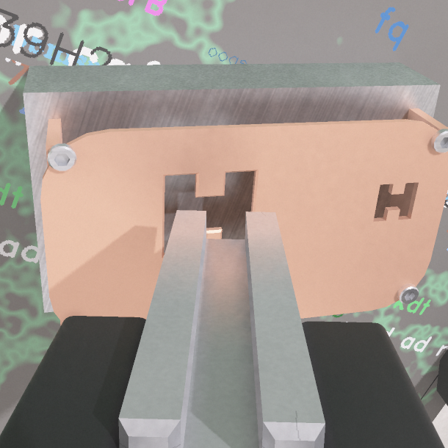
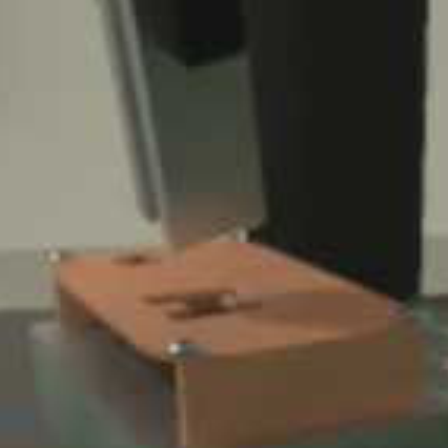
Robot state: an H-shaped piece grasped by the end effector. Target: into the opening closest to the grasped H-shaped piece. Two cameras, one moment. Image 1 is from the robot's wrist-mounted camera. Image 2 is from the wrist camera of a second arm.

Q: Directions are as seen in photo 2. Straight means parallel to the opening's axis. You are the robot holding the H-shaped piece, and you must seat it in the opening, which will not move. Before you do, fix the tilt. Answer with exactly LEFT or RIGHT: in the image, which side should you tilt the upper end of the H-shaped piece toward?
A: RIGHT
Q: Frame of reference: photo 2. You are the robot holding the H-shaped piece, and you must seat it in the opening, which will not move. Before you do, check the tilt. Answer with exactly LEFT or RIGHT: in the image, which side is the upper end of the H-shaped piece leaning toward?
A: LEFT
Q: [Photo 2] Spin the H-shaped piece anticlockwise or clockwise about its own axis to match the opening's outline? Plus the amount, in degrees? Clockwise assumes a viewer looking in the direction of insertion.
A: clockwise, 1 degree
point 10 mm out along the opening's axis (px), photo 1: (218, 235)
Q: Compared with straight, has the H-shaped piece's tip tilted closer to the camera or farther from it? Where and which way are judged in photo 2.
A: Farther from the camera.
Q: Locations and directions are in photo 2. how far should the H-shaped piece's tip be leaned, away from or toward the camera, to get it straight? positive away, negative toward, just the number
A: -17°
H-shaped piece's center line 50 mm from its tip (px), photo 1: (222, 392)
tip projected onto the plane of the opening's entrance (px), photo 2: (205, 302)
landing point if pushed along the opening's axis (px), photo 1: (208, 214)
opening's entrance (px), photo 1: (209, 214)
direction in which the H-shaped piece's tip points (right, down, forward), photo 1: [0.01, -0.24, 0.97]
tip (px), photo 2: (202, 220)
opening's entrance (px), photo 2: (206, 301)
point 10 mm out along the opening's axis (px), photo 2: (204, 258)
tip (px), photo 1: (225, 255)
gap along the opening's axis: 18.4 mm
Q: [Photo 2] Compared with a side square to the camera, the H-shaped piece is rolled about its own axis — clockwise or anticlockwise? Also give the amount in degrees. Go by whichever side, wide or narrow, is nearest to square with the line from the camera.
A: anticlockwise, 19 degrees
